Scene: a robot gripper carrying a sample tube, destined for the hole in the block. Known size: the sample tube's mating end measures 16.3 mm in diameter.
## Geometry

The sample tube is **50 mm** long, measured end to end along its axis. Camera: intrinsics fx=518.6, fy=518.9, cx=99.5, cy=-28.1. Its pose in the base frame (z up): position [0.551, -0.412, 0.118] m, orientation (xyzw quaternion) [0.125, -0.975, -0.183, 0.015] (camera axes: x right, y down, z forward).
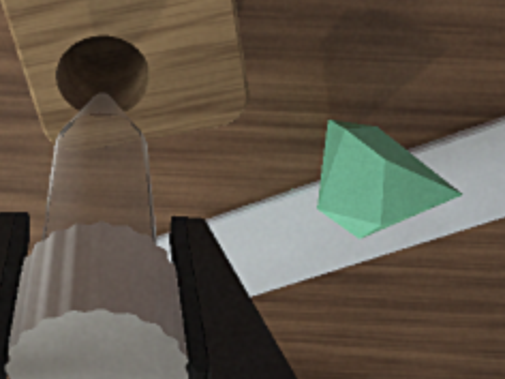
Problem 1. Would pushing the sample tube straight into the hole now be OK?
No. Move the sample tube 2 mm towards the camera. Then push it straight in.
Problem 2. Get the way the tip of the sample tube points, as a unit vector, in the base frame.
[0.00, 0.00, -1.00]
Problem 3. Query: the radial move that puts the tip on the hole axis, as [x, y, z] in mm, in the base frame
[0.3, -1.8, 0.0]
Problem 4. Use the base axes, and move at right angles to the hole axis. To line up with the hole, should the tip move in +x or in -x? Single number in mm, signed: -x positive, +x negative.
0
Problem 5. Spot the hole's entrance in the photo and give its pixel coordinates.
x=102, y=77
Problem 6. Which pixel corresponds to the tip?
x=102, y=101
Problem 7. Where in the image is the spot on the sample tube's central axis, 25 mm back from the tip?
x=100, y=197
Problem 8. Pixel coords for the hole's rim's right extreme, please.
x=150, y=78
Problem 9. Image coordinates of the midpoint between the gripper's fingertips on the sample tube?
x=99, y=224
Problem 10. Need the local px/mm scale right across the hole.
4.7
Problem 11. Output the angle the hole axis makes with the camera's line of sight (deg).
33
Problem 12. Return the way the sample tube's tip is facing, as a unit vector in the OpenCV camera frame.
[0.01, -0.36, 0.93]
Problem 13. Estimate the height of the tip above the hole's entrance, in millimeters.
6
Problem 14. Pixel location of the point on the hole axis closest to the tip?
x=102, y=94
